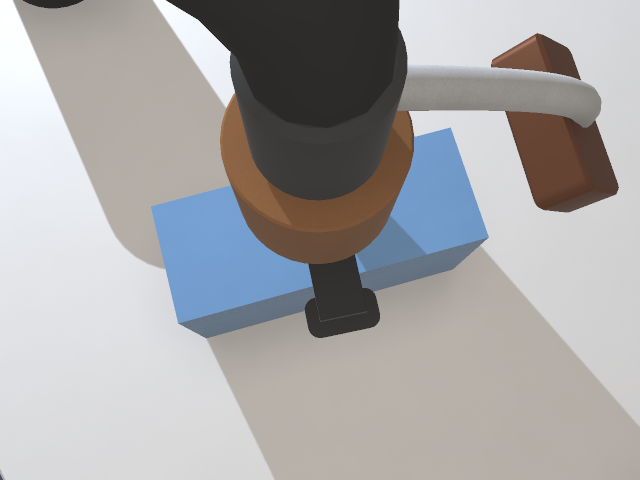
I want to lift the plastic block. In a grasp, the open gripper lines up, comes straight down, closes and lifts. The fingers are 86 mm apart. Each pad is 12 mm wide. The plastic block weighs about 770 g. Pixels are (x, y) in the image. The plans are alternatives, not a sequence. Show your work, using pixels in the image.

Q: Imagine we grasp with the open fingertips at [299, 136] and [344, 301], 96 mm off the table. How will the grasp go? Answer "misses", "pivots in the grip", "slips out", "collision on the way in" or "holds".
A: Way in: clear.
Between the pads: nothing. They close 9 mm short of it.
Answer: misses

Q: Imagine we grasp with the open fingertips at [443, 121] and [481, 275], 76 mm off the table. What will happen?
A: Way in: clear.
The fingers overlap it by 12 mm from their tips.
Width at the pads: 61 mm
Once gripped, the pads press on it head-on.
Weight: about 770 g
Center of mass: [318, 241], 77 mm horizontally from the middle of where it's gripped
That's more twist than the pads can resist.
Answer: It swings in the fingers, since they grip too far from its center of mass.
